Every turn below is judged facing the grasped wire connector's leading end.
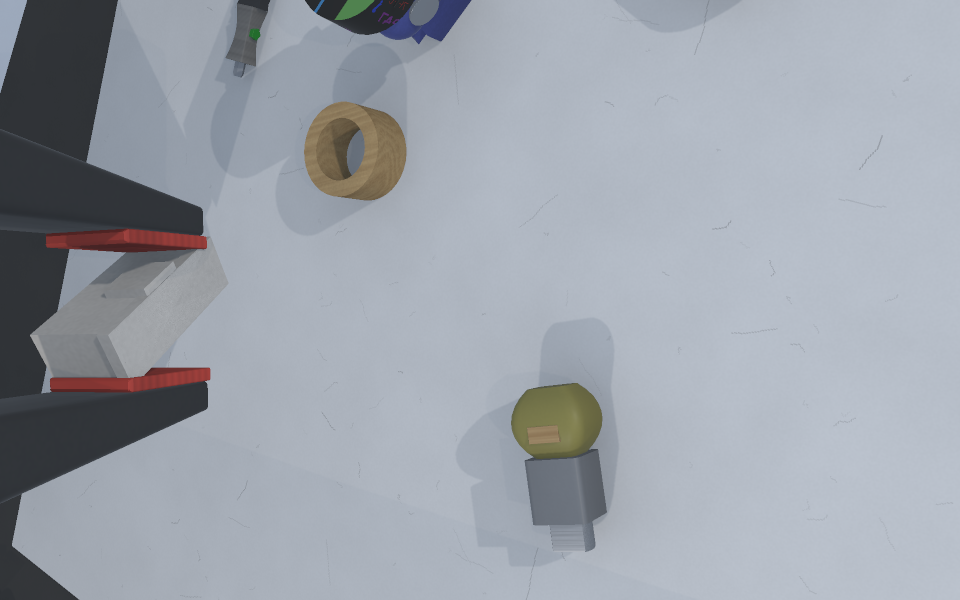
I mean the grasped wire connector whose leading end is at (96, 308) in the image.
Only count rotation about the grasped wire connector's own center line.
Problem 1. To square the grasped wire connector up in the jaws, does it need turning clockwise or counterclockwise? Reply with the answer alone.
Counterclockwise

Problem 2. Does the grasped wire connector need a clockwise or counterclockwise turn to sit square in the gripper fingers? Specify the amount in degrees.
Counterclockwise, 32 degrees
